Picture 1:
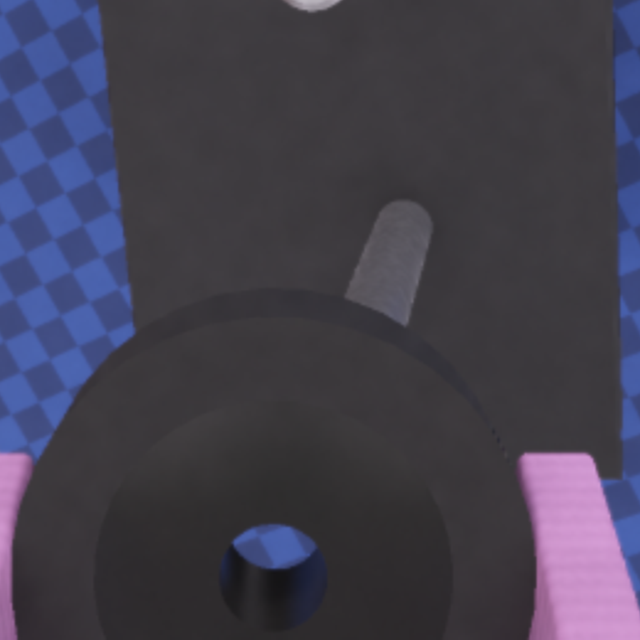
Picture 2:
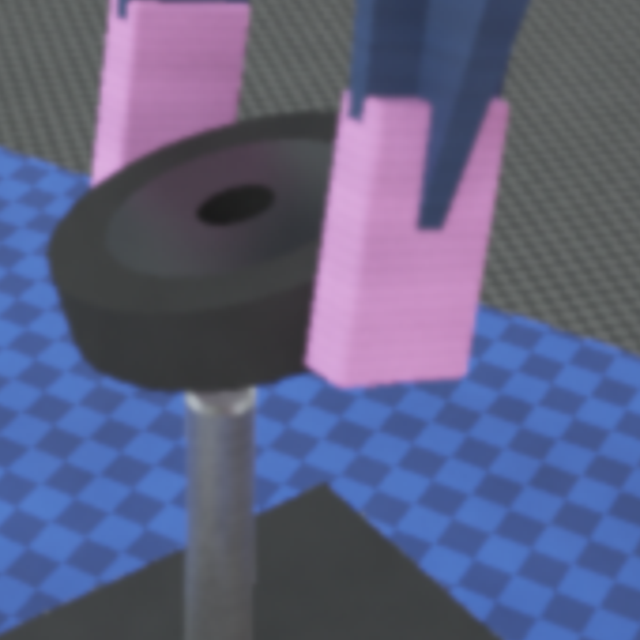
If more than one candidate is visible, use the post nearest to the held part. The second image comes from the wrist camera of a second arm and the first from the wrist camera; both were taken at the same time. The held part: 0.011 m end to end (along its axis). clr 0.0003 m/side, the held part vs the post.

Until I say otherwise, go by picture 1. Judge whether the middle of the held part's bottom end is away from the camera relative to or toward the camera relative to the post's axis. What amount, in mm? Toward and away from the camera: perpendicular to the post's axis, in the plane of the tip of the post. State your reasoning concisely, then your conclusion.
Picture 1: leading end at (275,520), post at (341,408)
Picture 2: leading end at (258,285), post at (220,389)
Let g be the gap along the axis, d the offset away from picture 1's camera, and s the offset to the right in picture 1
s ≈ -2.5 mm
In picture 1 it looks 12.1 mm out along the axis: 0.51 g + 0.86 d + 0.02 s = 12.1
In picture 2 it looks 12.4 mm out along the axis: 0.79 g + 0.14 d + 0.6 s = 12.4
Solving: g = 16.9 mm, d = 4.1 mm
Answer: Away, 4.1 mm

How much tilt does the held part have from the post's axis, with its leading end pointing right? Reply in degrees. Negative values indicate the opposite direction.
-8

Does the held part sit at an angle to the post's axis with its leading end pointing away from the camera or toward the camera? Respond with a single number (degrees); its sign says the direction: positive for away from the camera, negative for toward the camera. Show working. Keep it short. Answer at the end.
If it were straight, the held part would be seen about 37° from end-on
It's seen about 24° from end-on
Its back end leans 37 - 24 = 13° toward the camera, so its leading end points away from the camera
Answer: 13
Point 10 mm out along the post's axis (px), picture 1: (325,457)
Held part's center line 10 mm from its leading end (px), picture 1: (273,571)
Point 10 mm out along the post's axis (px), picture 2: (220,324)
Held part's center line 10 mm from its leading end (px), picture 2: (238,213)
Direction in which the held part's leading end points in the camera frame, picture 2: [0.27, 0.85, 0.45]
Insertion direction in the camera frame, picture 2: [0.01, 0.83, 0.56]
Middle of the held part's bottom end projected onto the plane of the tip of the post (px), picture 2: (256,396)
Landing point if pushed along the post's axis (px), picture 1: (310,430)

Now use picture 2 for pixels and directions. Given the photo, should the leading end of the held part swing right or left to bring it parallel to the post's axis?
Left
